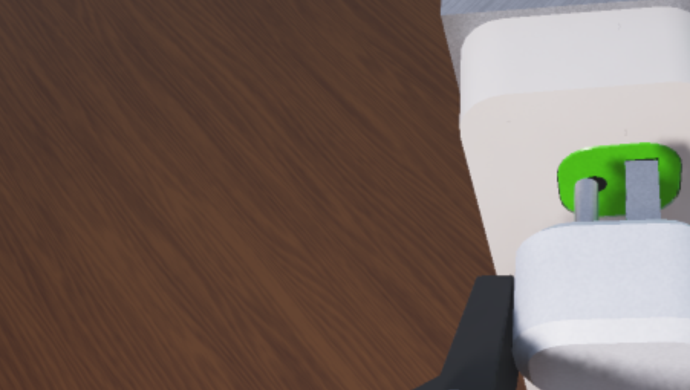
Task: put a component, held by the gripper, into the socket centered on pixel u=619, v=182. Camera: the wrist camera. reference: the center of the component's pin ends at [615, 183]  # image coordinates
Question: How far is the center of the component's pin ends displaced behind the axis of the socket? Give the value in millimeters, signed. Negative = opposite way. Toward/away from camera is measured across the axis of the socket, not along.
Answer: -19.1

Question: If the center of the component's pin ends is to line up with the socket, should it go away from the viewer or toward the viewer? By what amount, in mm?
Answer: away, 19.1 mm

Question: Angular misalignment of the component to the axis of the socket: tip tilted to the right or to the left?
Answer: right

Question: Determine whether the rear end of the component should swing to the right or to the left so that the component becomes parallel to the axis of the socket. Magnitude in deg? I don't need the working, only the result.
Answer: right, 3.2 degrees

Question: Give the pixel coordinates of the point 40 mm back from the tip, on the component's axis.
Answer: [620, 360]

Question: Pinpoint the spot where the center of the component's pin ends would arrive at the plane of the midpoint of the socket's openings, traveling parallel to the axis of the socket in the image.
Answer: [610, 126]

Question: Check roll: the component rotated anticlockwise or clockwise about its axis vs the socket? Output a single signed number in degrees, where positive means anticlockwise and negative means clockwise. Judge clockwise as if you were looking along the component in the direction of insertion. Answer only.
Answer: 0.0

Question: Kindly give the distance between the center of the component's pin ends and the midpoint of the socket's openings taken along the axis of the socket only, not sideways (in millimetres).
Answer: 15.2 mm

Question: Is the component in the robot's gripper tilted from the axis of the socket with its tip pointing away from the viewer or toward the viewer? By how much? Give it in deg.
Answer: 0.0 degrees

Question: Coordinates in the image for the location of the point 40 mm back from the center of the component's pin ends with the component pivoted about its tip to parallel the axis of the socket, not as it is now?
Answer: [632, 359]
